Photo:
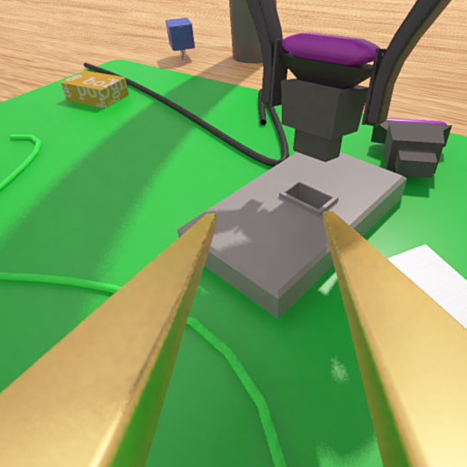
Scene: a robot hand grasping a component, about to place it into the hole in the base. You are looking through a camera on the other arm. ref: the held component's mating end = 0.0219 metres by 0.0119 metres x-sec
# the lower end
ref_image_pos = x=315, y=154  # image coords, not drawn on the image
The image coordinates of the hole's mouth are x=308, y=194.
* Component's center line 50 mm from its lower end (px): x=329, y=52
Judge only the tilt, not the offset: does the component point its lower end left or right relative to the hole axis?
Left
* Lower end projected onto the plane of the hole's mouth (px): x=313, y=188
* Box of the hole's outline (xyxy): [284, 181, 332, 208]
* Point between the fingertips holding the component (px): x=319, y=113
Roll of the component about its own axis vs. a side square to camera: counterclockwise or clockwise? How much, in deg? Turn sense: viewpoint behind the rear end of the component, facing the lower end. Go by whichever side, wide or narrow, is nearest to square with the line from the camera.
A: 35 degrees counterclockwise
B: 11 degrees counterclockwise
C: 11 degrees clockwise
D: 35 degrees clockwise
D
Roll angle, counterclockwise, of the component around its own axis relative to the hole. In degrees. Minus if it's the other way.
-3
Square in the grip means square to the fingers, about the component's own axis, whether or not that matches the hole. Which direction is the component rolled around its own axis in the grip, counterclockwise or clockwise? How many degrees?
Clockwise, 10 degrees
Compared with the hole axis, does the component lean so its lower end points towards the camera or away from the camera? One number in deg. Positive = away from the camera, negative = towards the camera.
-11
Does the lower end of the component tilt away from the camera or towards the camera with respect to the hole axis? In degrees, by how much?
Towards, 11 degrees
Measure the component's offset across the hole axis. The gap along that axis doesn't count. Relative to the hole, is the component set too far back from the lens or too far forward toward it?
Too far back from the lens, 6 mm.
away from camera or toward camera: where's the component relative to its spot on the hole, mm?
away from camera, 6 mm
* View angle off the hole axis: 54 degrees
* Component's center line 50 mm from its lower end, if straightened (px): x=322, y=56
